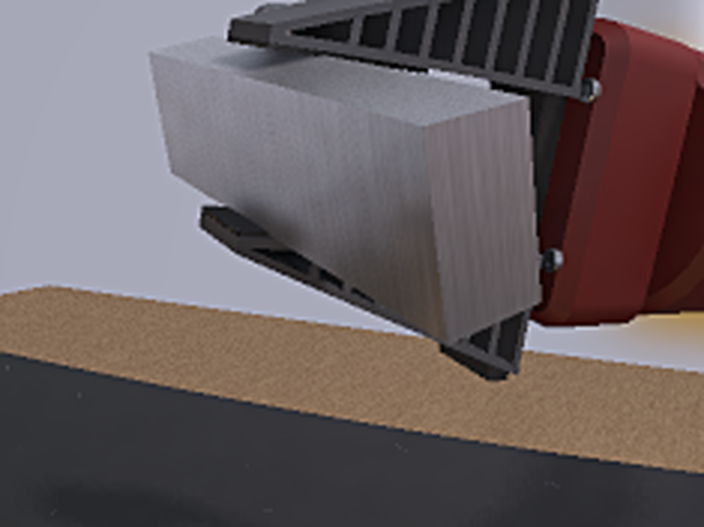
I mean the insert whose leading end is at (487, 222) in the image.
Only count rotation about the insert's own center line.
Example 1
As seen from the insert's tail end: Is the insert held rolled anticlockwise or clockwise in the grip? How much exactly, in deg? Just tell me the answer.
Clockwise, 19.9°

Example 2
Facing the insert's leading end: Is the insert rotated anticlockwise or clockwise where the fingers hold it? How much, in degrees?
Anticlockwise, 19.9°

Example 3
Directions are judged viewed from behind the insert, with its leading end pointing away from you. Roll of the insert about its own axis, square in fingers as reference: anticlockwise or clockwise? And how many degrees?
Clockwise, 19.9°

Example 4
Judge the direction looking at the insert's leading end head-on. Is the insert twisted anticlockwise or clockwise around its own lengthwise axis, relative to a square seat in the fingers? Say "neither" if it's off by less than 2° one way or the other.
Anticlockwise
